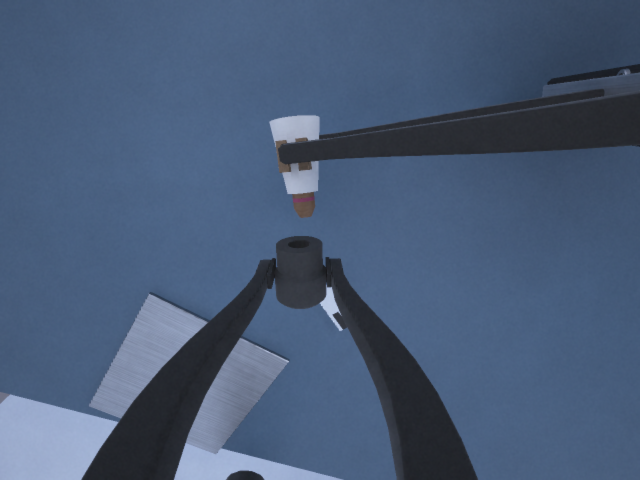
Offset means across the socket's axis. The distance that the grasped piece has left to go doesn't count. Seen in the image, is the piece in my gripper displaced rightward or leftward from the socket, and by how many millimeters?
Rightward, 3.2 mm

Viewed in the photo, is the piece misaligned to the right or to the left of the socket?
Right

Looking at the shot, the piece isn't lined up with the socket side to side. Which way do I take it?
Left

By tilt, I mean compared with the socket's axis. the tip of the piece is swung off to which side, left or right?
right

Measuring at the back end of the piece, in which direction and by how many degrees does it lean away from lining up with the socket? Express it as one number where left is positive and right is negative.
+4°

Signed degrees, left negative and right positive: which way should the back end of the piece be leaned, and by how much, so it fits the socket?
+4°

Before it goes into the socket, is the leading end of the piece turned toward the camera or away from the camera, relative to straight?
toward

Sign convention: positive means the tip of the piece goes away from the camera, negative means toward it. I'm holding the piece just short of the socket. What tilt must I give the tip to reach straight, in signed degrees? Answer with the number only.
8

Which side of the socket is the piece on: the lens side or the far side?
the lens side
